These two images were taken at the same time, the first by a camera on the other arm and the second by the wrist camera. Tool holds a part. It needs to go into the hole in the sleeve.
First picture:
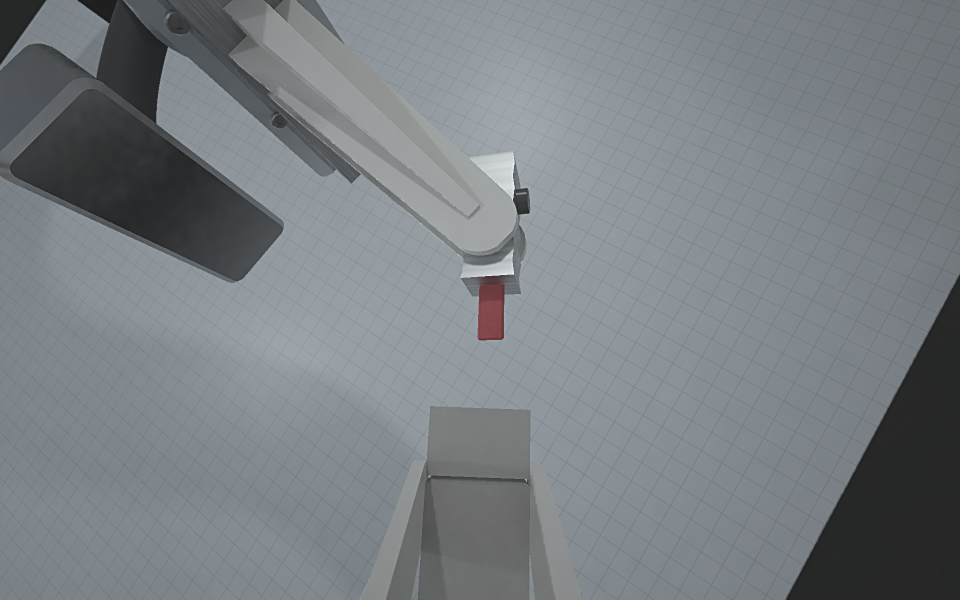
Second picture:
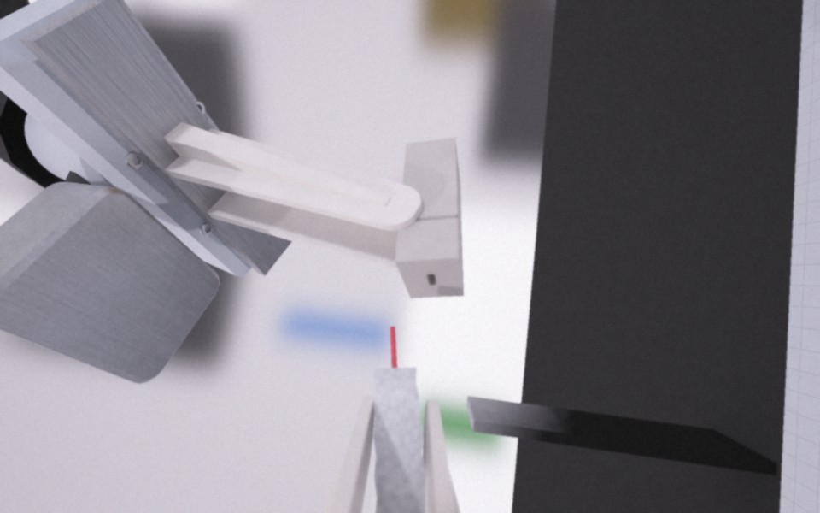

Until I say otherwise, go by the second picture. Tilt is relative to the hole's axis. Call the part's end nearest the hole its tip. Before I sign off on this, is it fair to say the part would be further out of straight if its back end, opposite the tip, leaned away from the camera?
No
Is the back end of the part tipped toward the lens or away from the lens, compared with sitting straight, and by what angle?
Toward the lens, 2°
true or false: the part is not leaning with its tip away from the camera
false
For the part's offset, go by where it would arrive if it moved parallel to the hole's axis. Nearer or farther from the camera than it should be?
farther
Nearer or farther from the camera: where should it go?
nearer
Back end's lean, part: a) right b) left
a
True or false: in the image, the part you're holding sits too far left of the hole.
True
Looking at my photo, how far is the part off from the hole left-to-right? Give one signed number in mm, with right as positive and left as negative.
-9 mm
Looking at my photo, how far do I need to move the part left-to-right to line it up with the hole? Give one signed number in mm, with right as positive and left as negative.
+9 mm
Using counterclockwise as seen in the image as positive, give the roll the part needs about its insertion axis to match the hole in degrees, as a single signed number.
13
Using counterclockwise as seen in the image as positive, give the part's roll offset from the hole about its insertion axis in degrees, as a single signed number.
-13
